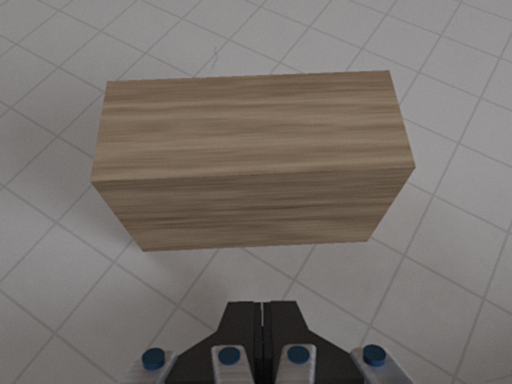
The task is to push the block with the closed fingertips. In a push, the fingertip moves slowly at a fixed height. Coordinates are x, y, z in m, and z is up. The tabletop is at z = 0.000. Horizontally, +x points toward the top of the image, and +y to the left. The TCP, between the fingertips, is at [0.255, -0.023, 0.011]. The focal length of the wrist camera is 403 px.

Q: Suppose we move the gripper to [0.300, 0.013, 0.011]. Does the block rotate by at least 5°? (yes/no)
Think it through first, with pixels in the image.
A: The push goes from [262, 334] to [144, 183].
In the image, it goes mostly up.
The center of mass is at [252, 170]. Projected to the push's height, it's at [253, 189].
The push's line passes left of the center of mass.
Pushing up, left of the center of mass, turns it clockwise.
Answer: yes

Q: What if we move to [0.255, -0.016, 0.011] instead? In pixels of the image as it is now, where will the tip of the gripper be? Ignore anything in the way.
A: [233, 334]
